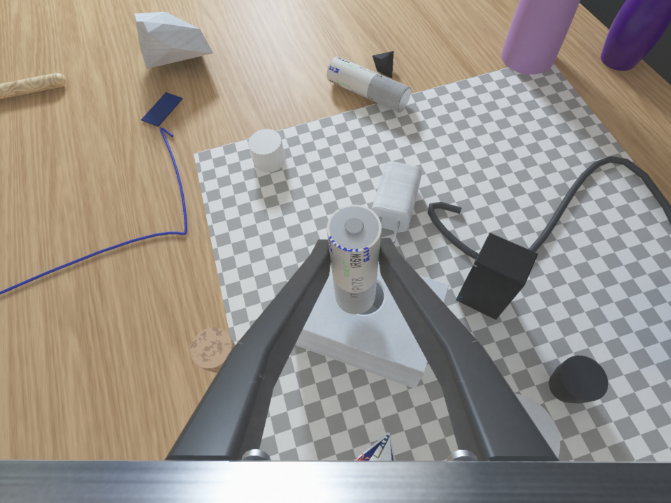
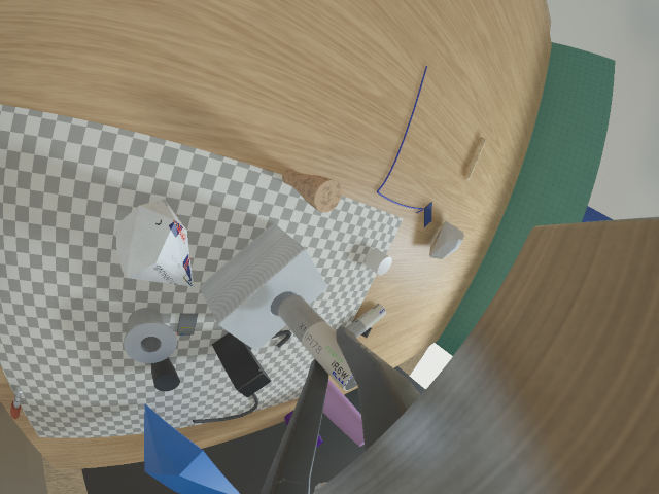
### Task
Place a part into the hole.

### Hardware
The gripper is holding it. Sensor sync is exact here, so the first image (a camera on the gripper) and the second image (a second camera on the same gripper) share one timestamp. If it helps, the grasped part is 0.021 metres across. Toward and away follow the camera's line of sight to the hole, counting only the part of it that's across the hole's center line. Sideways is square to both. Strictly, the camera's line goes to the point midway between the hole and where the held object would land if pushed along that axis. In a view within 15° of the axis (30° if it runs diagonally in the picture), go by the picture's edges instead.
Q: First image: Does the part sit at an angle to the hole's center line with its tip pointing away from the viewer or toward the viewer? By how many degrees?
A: 0°
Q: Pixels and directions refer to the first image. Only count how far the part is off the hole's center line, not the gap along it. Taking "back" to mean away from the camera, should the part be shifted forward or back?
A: back
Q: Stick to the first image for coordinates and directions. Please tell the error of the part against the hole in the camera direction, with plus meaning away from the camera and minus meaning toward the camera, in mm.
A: -4.1 mm
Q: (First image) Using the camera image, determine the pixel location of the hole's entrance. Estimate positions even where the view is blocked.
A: (363, 294)
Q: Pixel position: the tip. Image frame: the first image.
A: (355, 295)
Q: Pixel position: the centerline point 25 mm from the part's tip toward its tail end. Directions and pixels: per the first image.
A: (354, 275)
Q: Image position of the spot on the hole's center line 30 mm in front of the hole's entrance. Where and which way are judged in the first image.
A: (363, 271)
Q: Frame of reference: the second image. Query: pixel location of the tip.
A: (290, 306)
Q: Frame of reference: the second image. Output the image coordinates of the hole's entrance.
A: (284, 304)
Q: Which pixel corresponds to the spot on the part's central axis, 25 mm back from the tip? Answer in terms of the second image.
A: (311, 329)
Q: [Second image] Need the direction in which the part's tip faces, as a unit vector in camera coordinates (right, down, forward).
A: [-0.62, -0.45, 0.64]
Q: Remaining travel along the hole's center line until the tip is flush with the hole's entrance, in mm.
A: 9.8 mm
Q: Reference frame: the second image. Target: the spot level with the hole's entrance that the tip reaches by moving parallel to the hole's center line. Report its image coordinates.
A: (283, 298)
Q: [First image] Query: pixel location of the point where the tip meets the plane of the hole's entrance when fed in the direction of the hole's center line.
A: (355, 302)
